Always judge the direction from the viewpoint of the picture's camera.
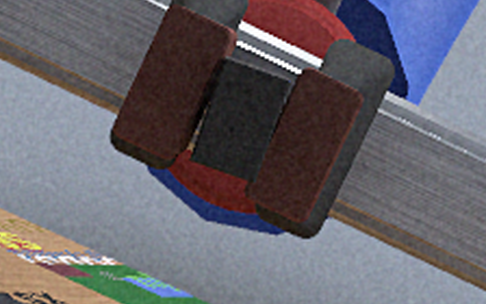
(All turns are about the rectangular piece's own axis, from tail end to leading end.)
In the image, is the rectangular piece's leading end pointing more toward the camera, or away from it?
toward
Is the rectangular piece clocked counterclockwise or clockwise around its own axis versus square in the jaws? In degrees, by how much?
counterclockwise, 6 deg
